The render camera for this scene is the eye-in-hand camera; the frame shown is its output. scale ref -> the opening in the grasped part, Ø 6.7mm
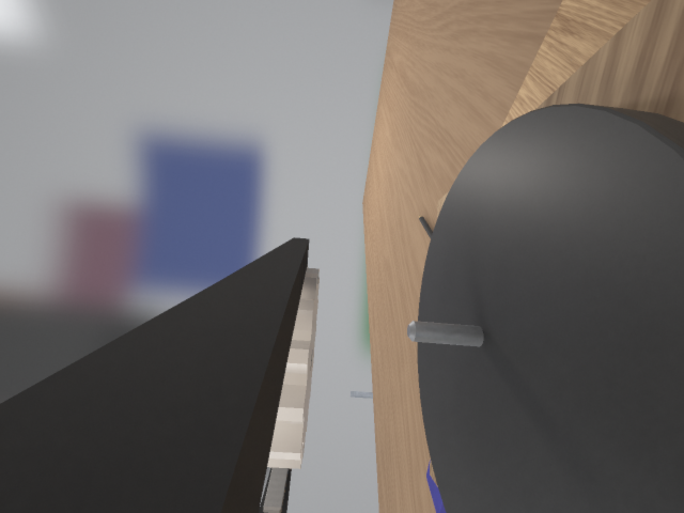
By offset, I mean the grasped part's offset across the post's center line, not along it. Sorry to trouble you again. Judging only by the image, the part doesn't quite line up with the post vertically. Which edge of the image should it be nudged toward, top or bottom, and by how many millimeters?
Top, 9.8 mm

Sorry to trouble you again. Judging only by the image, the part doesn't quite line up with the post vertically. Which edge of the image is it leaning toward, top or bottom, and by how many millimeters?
Bottom, 9.8 mm
